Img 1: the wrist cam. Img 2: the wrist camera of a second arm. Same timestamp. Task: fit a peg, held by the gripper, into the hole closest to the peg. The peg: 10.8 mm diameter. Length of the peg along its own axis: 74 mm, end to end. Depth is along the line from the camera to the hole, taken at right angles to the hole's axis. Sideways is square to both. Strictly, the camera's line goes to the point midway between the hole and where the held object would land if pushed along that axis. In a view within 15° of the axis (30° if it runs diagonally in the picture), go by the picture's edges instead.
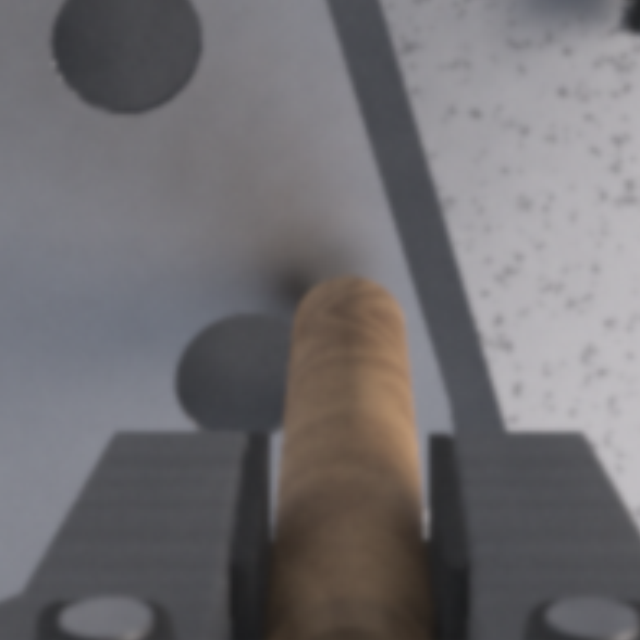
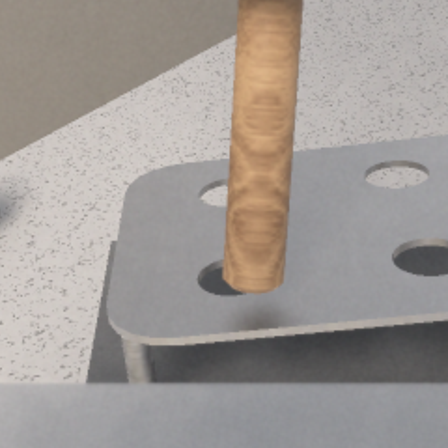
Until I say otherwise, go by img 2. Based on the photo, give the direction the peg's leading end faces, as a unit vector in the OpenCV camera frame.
[-0.04, 0.98, 0.20]
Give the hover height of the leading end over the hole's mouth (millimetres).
4.3 mm
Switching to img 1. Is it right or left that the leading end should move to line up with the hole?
Left
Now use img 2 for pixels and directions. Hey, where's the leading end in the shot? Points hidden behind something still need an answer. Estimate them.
(252, 284)
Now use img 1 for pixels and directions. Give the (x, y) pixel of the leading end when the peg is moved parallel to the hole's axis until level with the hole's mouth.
(340, 309)
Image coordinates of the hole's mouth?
(244, 378)
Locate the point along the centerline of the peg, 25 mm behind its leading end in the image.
(349, 412)
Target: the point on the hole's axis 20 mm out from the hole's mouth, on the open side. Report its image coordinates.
(281, 470)
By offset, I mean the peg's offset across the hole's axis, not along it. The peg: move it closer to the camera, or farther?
Farther
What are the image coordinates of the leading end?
(349, 326)
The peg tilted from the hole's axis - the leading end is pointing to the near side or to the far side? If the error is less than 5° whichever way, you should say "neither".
Far side
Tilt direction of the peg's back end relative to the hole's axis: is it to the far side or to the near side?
Near side
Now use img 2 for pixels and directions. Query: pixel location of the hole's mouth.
(234, 275)
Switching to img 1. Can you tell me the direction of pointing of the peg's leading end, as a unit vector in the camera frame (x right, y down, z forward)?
[0.00, -0.20, 0.98]
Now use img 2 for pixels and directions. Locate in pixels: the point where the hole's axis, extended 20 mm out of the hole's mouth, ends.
(222, 179)
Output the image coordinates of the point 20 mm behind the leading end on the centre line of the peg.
(259, 174)
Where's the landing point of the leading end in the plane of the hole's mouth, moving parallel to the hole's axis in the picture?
(255, 305)
